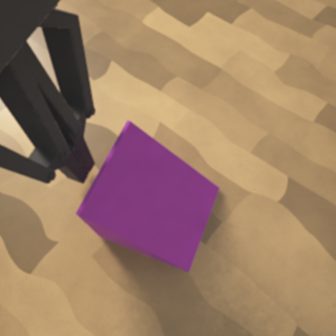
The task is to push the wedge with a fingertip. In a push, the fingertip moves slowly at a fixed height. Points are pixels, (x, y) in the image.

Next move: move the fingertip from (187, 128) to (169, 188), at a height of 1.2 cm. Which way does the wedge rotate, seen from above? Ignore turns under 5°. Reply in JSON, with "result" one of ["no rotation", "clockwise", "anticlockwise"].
{"result": "clockwise"}
